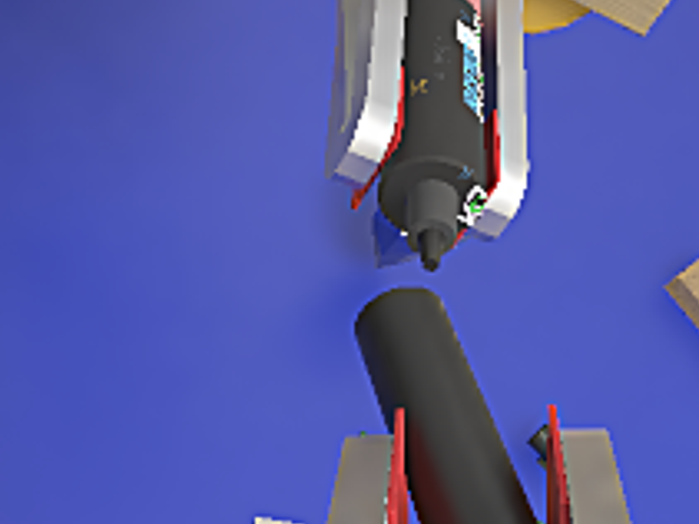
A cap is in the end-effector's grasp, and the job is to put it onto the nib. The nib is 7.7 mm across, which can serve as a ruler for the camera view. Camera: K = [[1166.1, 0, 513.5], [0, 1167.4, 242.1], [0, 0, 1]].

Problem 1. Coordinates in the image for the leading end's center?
[399, 319]
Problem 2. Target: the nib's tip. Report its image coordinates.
[430, 265]
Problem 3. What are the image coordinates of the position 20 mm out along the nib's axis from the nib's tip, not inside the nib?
[428, 378]
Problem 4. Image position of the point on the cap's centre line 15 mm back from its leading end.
[436, 414]
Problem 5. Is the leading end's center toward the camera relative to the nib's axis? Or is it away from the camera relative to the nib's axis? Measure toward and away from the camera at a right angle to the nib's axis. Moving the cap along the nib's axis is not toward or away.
Toward
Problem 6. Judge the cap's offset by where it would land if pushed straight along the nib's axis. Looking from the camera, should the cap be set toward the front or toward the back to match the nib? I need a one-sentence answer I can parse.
It should be set toward the back.
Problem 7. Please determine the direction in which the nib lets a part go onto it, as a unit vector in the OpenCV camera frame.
[-0.04, -0.67, 0.74]
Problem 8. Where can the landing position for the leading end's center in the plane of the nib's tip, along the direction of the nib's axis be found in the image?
[404, 216]
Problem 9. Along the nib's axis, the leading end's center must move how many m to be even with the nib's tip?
0.0184 m
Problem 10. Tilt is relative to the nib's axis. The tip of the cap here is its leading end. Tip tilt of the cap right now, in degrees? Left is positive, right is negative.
+17°
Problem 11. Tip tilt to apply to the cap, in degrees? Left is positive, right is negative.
-17°
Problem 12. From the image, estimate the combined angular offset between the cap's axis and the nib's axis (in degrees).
17
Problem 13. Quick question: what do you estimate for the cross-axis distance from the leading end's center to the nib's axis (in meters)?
0.0092
